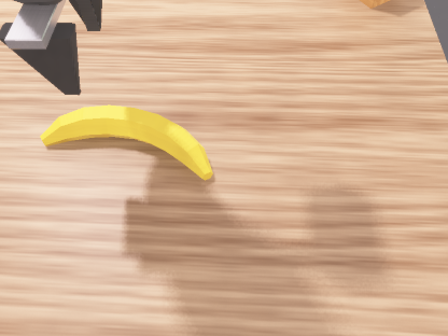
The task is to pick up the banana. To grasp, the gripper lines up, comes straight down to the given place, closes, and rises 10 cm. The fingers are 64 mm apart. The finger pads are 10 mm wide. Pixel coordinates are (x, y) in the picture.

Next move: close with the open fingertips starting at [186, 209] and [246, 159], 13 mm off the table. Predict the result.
The fingers miss it, and close on air.
